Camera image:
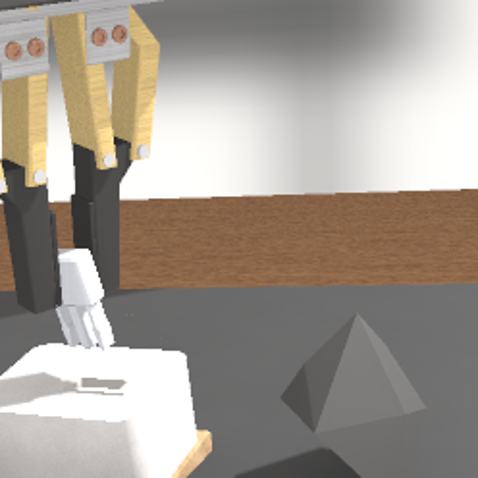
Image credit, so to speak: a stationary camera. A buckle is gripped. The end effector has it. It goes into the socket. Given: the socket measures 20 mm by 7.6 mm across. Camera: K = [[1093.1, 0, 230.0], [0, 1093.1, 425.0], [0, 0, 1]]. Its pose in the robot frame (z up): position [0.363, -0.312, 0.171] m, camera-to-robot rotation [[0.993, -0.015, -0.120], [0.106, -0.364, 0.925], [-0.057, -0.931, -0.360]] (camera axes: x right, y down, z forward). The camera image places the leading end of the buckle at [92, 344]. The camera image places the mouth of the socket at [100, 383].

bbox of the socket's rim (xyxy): [71, 377, 128, 389]
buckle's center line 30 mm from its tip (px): [66, 272]
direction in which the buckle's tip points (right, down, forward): [0.25, 0.83, 0.50]
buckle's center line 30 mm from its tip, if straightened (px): [78, 269]
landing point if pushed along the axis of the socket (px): [97, 375]
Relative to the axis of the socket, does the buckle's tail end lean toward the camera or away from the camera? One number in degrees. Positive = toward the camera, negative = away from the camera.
+1
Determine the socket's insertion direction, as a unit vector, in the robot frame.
[0.04, 0.14, -0.99]
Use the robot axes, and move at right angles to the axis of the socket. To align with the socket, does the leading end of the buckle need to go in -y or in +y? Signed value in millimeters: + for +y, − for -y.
-7
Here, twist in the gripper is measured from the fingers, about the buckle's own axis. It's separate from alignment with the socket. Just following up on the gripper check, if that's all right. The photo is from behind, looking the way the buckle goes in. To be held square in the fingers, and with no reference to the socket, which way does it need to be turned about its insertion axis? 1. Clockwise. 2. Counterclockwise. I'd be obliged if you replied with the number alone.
1
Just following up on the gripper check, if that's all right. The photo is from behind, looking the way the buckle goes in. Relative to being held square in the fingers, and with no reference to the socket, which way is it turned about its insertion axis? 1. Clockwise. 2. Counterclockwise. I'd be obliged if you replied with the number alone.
2
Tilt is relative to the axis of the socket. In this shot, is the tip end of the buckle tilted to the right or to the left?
It's tilted to the right.
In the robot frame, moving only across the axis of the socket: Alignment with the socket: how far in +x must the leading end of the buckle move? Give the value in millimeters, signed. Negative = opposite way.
+2
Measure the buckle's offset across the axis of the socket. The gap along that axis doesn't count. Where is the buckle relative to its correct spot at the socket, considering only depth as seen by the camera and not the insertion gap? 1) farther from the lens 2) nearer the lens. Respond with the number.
1
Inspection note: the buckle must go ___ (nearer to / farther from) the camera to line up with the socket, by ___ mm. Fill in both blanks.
Nearer to, 7 mm
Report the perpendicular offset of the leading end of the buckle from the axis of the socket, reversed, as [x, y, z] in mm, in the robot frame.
[2.3, -6.7, -0.8]
